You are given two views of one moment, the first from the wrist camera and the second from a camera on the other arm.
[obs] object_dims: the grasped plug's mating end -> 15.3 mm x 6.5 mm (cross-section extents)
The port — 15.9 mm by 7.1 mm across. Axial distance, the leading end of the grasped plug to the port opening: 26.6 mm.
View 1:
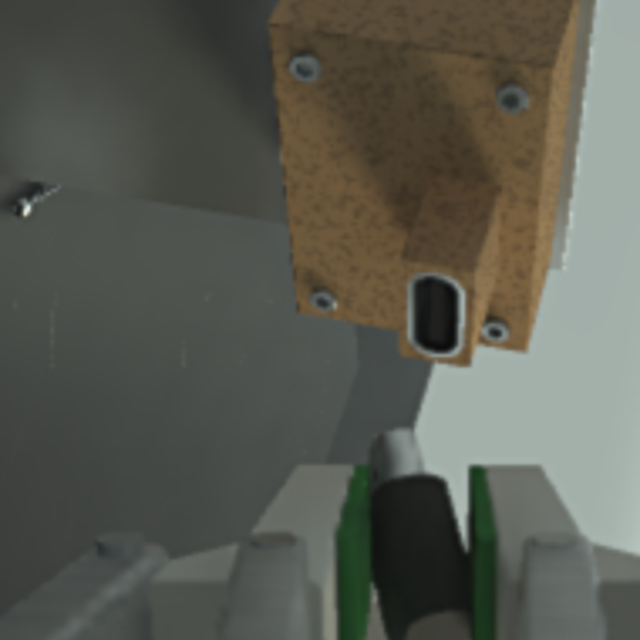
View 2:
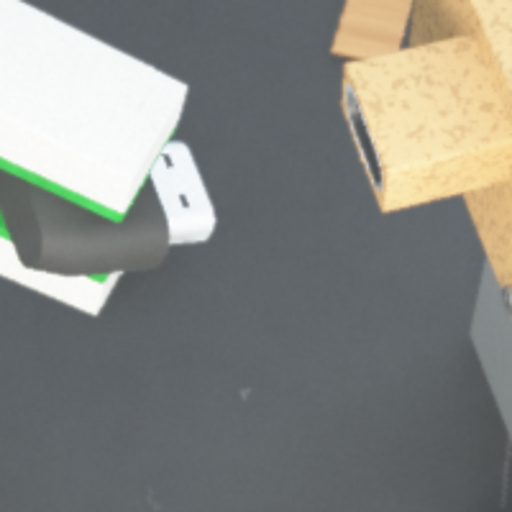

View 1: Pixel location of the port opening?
(435, 316)
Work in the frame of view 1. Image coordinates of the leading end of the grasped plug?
(390, 459)
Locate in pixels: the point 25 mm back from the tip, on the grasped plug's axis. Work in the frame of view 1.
(431, 622)
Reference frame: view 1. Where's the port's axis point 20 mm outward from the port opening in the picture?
(403, 416)
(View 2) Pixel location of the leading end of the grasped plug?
(191, 191)
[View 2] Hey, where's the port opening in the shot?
(364, 137)
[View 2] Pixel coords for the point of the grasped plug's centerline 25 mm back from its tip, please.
(35, 204)
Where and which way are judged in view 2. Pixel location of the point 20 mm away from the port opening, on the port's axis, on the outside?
(232, 170)
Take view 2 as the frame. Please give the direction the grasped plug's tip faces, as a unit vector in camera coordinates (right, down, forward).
[0.81, -0.11, 0.58]
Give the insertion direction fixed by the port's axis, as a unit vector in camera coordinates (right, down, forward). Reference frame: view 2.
[0.96, -0.25, 0.16]
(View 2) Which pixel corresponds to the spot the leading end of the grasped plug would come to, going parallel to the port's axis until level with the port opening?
(367, 147)
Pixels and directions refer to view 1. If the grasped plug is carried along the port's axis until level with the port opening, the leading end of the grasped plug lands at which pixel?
(434, 324)
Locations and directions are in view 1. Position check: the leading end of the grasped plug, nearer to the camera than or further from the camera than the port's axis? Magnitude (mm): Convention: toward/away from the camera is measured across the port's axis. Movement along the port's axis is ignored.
Further, 1.7 mm
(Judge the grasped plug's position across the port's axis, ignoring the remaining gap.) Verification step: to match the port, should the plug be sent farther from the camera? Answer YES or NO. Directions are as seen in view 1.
NO
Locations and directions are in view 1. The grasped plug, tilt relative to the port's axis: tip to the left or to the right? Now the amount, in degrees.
Left, 27°
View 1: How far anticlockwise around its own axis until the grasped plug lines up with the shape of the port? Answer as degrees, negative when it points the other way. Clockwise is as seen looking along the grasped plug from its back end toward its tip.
5
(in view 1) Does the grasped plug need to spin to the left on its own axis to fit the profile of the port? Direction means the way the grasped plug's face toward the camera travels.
Yes
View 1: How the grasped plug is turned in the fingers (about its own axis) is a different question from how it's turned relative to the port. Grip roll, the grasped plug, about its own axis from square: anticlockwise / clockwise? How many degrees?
Clockwise, 6°
